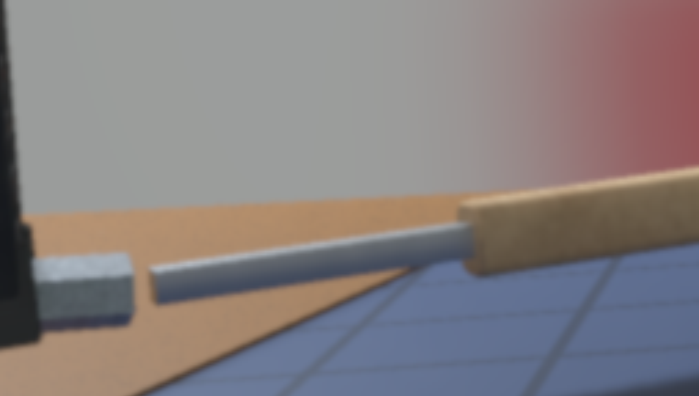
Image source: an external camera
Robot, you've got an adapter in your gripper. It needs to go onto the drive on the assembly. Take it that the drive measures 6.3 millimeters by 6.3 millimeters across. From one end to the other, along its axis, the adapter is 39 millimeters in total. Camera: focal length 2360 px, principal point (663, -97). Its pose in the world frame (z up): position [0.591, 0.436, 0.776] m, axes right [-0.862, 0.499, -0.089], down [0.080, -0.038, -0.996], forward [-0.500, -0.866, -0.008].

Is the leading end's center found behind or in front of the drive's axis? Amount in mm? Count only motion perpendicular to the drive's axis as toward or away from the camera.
Unclear from this view: probably between 4.0 mm in front and 8.0 mm behind. A closer look or another angle would help.

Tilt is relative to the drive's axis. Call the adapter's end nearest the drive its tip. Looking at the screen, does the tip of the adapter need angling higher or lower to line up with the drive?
Higher

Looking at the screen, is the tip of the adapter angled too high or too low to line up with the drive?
Too low

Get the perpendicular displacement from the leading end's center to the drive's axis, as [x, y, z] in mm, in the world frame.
[0.0, 0.0, -0.1]

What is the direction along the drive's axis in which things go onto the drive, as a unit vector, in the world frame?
[-0.99, 0.12, 0.00]

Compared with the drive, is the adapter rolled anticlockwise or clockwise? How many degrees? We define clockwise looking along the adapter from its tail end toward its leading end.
Anticlockwise, 30 deg

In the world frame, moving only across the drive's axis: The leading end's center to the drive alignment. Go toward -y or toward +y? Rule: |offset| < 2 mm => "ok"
ok

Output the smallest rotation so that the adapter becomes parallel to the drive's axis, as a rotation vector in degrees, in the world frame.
[1, 5, -1]
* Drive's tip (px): (152, 286)
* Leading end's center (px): (129, 289)
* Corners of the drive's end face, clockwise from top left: (147, 267), (154, 271), (157, 306), (150, 302)
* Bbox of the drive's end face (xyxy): [147, 267, 157, 306]
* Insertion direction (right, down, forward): [0.92, -0.08, 0.39]
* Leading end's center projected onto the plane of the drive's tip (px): (152, 286)
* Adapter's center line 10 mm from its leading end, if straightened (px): (72, 298)
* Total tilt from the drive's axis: 5 deg
